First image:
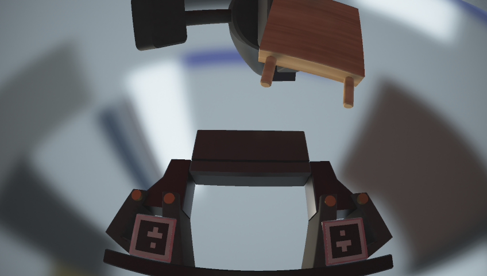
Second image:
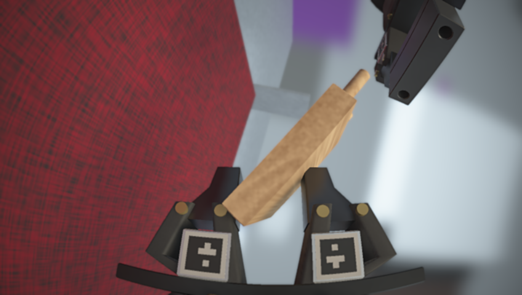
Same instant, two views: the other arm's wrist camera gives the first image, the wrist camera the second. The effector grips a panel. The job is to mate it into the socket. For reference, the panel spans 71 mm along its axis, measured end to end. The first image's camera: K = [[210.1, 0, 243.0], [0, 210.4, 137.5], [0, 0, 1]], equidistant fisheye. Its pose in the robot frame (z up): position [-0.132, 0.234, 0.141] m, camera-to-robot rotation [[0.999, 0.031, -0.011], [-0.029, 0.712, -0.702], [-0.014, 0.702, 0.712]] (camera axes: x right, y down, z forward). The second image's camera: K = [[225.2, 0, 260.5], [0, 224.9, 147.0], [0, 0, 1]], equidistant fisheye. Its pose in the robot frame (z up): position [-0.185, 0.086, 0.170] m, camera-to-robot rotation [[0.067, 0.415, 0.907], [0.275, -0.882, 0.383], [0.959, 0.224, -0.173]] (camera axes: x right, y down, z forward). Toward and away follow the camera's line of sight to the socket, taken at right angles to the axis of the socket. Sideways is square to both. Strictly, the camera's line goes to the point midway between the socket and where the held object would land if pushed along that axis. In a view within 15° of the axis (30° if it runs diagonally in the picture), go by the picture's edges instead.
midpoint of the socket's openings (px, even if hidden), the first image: (250, 137)
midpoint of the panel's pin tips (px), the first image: (308, 95)
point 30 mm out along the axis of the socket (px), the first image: (251, 97)
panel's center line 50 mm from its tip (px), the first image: (315, 22)
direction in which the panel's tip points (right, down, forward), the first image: [-0.25, 0.94, -0.25]
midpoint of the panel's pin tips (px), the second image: (356, 95)
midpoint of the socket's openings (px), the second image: (423, 67)
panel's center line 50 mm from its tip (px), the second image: (286, 176)
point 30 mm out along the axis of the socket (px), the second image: (425, 125)
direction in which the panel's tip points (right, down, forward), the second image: [0.68, -0.73, 0.05]
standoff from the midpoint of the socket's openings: 7.1 mm
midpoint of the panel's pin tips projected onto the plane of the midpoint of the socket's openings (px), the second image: (358, 85)
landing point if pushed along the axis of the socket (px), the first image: (311, 106)
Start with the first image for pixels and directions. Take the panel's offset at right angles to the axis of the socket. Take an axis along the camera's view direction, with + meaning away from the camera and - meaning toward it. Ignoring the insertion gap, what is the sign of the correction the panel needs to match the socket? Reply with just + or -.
+
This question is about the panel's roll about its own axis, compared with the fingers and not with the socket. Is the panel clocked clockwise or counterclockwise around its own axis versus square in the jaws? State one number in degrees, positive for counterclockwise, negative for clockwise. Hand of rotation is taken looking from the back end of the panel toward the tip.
12
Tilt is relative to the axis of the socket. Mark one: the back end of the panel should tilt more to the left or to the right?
left
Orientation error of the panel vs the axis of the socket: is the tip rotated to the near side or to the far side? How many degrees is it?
far side, 20 degrees
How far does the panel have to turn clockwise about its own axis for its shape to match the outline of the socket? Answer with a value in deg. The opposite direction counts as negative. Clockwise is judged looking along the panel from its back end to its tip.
3
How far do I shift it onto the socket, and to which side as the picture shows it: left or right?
29.1 mm to the left
